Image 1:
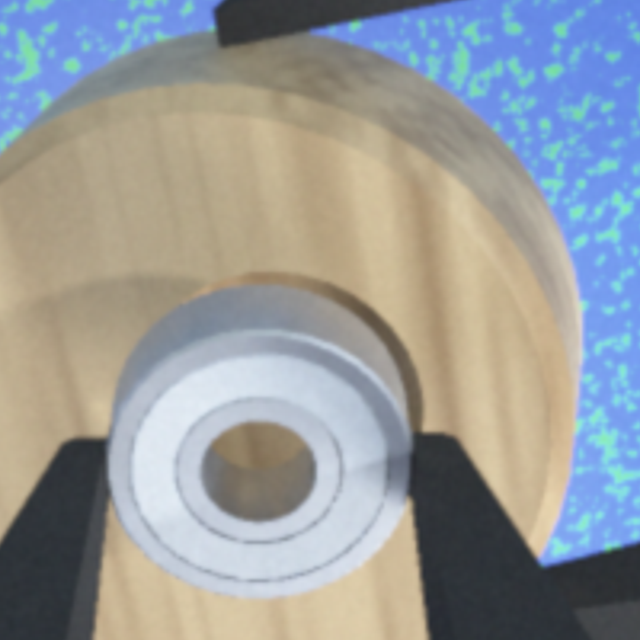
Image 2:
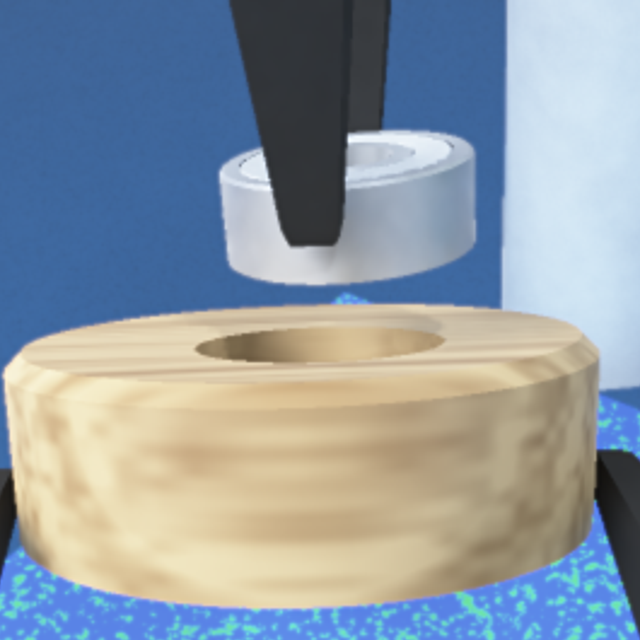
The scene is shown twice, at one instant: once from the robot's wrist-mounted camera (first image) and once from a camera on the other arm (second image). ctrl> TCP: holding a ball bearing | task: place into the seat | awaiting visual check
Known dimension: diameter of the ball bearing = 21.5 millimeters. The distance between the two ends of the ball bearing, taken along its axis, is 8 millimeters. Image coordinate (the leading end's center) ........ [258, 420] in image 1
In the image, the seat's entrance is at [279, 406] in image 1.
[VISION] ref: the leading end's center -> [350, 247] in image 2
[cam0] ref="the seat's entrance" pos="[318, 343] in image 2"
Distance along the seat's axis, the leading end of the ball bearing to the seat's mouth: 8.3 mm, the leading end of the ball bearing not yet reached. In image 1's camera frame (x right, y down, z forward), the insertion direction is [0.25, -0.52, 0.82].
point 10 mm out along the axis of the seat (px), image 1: [254, 466]
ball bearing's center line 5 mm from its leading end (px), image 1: [258, 453]
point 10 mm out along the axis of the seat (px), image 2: [316, 228]
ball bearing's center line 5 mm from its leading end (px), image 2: [347, 189]
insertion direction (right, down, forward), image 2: [0.04, 0.95, 0.31]
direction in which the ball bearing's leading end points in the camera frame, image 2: [0.10, 0.87, 0.48]
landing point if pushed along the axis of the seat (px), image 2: [351, 342]
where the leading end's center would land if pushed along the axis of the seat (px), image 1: [279, 372]
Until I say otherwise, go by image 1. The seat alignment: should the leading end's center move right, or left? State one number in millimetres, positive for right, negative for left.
1.1
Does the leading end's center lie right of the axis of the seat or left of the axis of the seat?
left
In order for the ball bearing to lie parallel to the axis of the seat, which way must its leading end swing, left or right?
right
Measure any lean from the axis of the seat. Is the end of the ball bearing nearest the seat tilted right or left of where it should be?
left
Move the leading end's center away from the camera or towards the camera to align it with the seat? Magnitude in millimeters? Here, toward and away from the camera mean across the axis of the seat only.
away, 2.8 mm
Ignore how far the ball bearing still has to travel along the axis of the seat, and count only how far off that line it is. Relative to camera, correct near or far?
Far
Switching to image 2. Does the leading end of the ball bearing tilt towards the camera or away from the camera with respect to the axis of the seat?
away
